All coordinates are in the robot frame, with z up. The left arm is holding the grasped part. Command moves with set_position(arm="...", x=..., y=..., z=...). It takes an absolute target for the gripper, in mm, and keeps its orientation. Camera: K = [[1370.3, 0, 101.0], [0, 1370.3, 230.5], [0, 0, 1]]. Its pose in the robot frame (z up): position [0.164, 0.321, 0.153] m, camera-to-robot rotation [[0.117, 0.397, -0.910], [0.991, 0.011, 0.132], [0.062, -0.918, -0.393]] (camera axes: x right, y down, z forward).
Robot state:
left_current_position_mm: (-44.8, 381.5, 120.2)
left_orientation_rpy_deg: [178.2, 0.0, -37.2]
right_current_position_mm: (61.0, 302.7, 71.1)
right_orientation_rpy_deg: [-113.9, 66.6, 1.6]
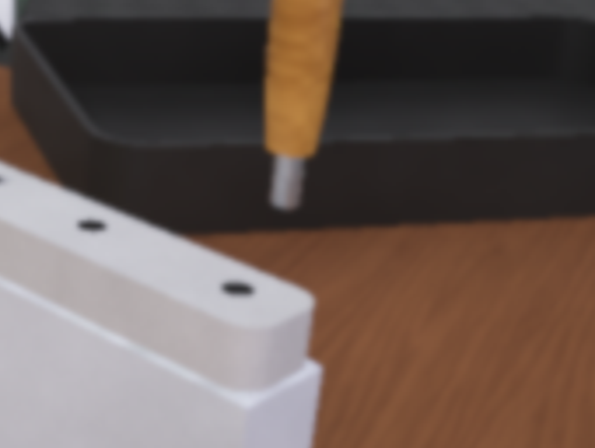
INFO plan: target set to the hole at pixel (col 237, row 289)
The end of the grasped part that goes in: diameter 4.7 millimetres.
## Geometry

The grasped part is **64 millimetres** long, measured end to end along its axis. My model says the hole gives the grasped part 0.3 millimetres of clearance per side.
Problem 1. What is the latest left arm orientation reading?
[178.2, 0.0, -37.2]
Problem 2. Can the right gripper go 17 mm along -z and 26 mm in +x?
set_position(arm="right", x=87.0, y=302.7, z=54.1)
